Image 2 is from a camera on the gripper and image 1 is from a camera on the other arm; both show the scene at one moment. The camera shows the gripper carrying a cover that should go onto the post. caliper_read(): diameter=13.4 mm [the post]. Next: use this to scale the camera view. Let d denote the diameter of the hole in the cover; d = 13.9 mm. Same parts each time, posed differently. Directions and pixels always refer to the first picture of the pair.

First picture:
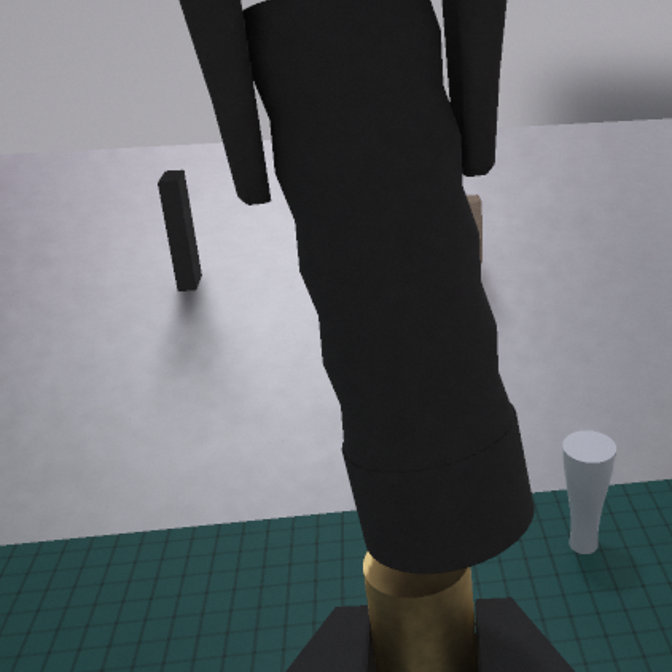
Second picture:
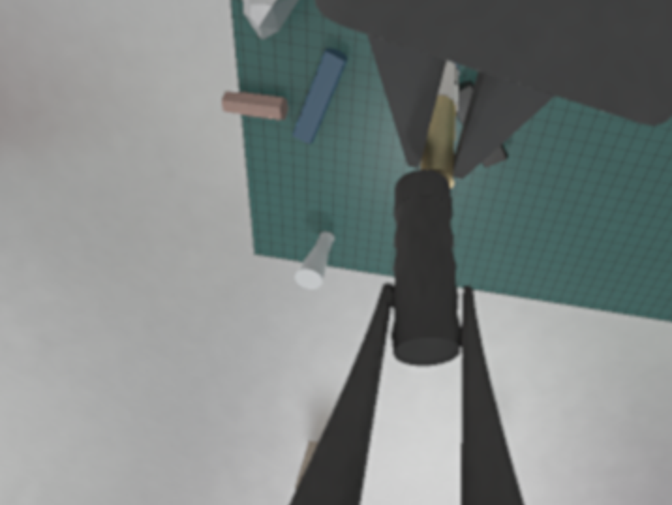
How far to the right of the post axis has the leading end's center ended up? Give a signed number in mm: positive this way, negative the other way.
4.5
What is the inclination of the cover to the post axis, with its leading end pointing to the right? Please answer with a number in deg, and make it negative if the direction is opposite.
7
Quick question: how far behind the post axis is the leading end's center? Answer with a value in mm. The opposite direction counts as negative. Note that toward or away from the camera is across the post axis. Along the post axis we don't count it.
0.6
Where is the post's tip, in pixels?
[416, 560]

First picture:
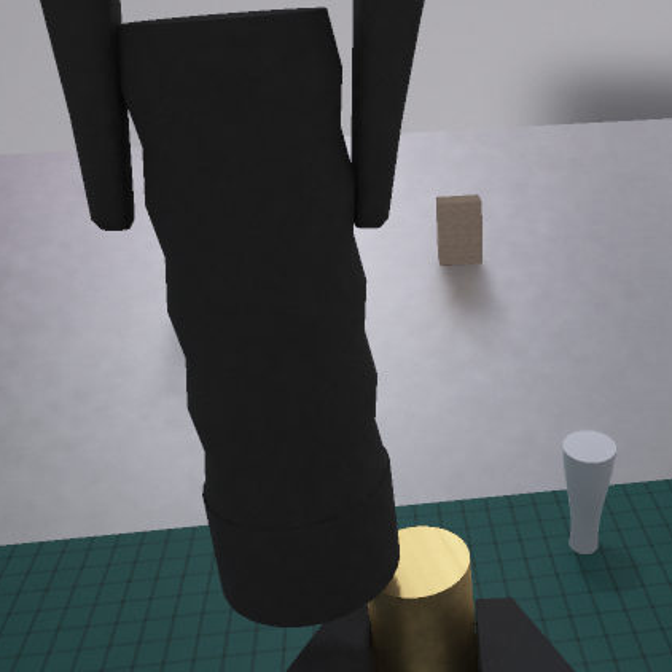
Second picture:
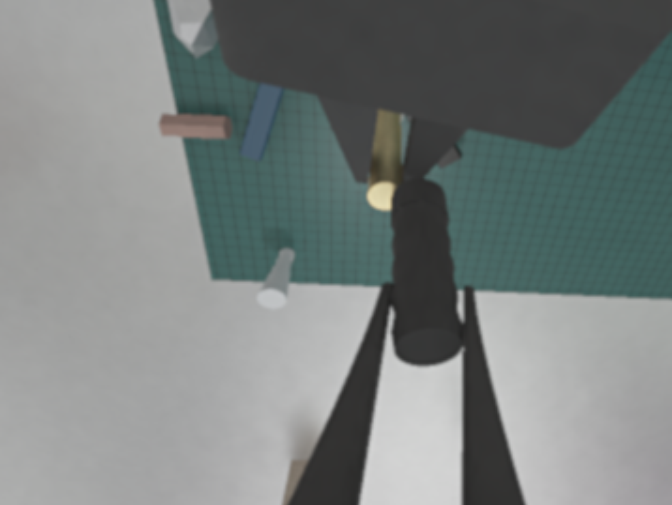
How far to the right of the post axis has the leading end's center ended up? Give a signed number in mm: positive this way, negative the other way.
-12.6
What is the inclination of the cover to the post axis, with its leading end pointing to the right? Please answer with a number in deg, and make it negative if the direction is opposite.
0
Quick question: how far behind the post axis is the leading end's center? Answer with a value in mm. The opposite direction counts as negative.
-0.9
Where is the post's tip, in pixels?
[416, 560]

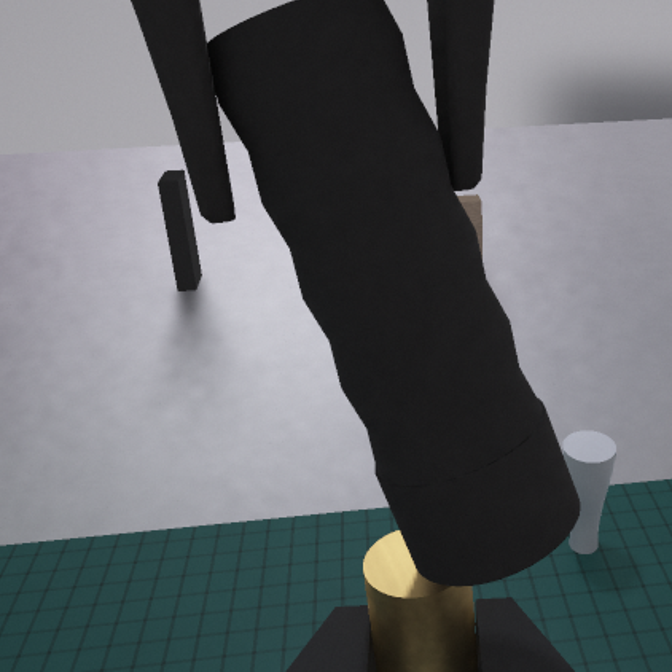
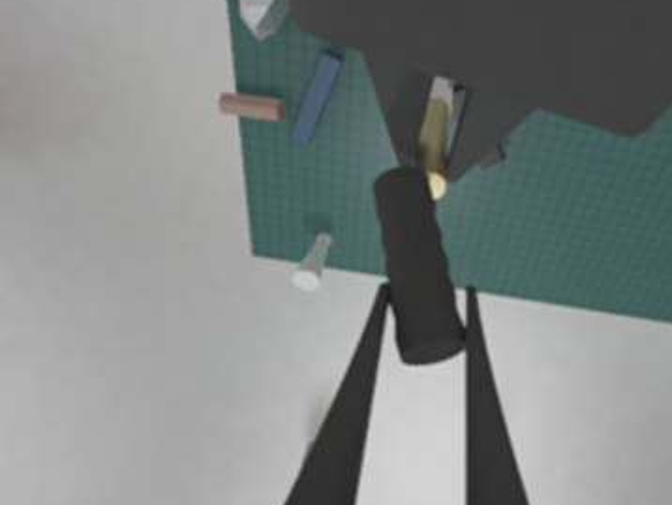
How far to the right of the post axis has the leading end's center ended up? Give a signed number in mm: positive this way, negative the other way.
10.1
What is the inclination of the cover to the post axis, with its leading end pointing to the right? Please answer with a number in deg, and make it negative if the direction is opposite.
16
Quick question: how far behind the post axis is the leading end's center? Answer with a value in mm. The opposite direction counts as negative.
-2.2
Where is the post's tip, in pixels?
[416, 560]

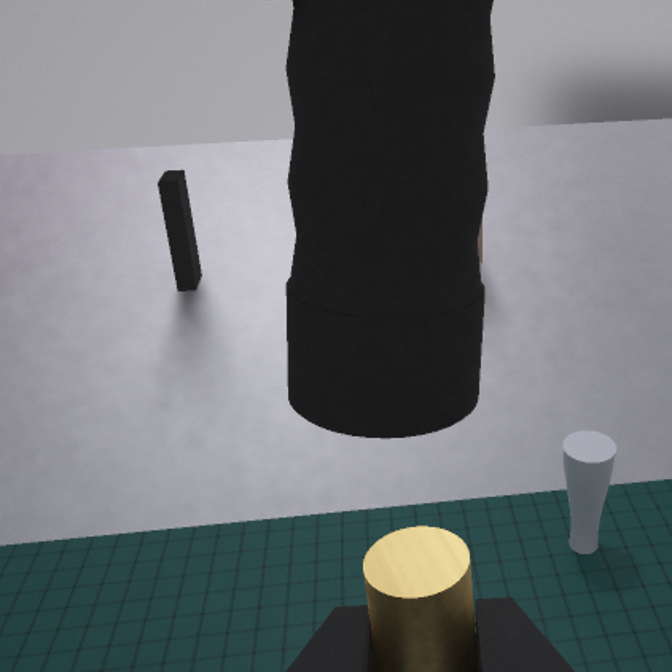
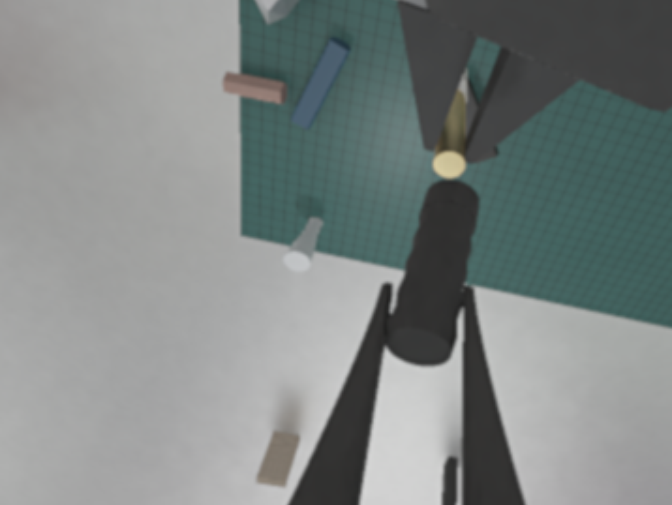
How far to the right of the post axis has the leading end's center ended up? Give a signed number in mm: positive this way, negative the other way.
-1.7
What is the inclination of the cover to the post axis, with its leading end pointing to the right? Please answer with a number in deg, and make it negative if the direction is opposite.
-7
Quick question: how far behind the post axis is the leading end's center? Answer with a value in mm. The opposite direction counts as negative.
-1.5
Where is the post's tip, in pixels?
[416, 560]

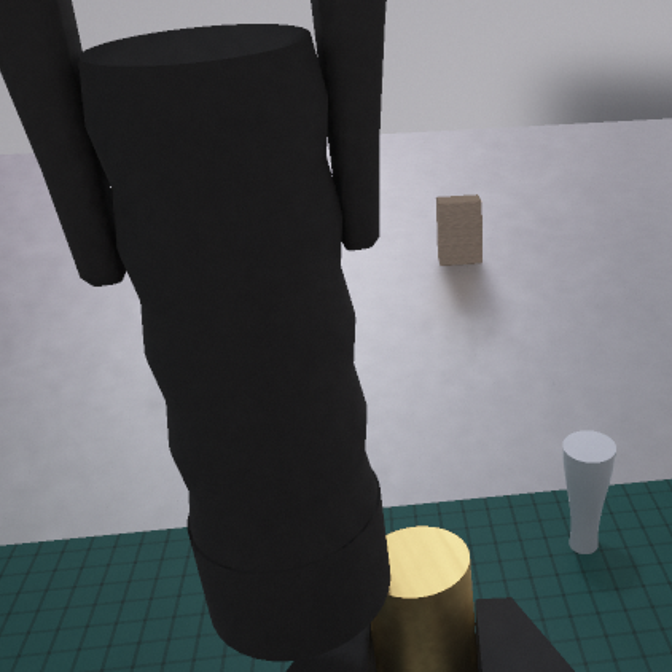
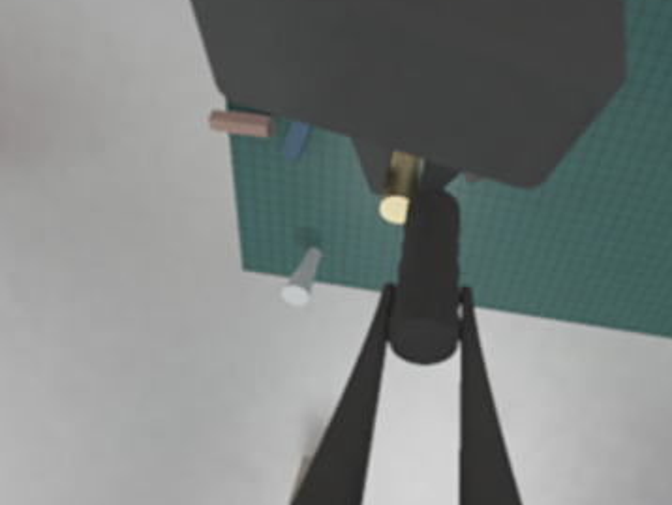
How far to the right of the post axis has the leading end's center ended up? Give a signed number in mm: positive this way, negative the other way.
-14.1
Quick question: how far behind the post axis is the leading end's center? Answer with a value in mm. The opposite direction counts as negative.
-2.8
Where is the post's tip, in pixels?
[416, 560]

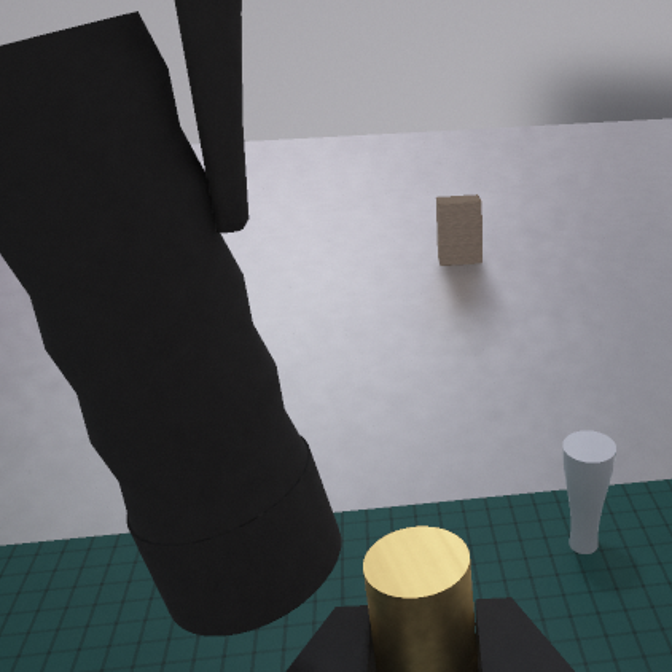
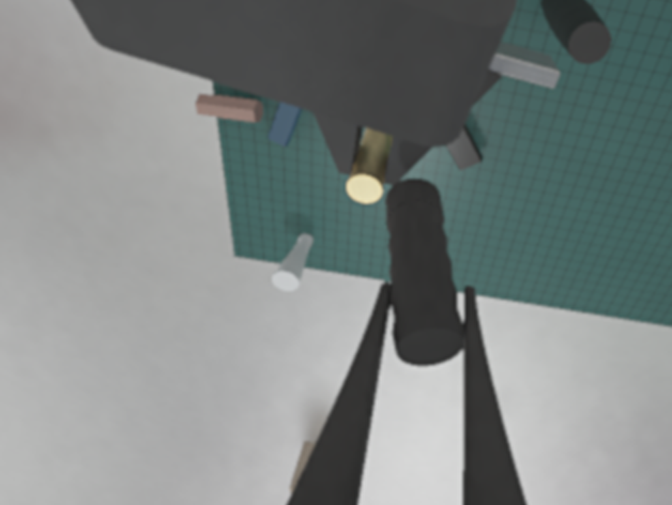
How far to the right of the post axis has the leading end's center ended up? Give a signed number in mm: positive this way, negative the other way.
-19.2
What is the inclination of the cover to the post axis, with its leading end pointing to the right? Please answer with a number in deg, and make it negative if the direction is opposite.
10
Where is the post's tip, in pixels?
[416, 560]
